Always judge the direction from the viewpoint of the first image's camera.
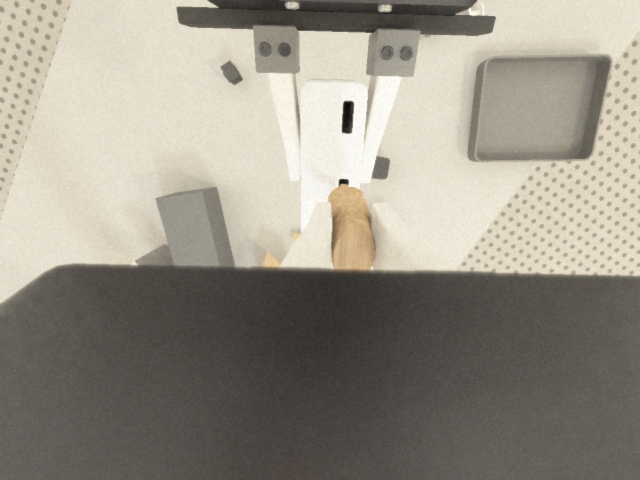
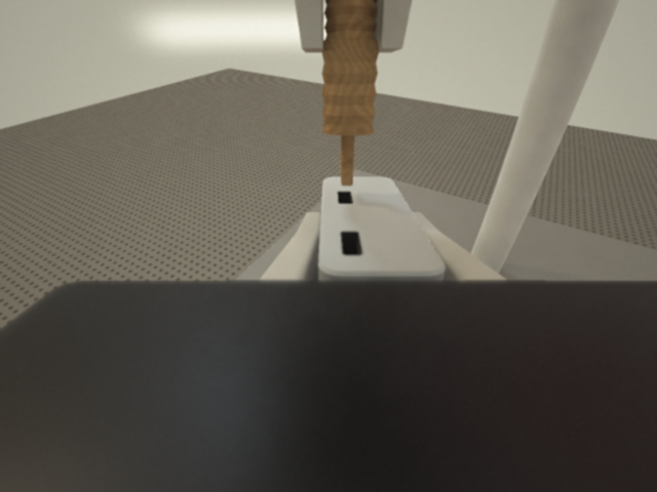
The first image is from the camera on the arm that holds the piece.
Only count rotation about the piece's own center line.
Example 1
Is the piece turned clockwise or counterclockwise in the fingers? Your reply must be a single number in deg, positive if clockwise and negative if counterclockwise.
0
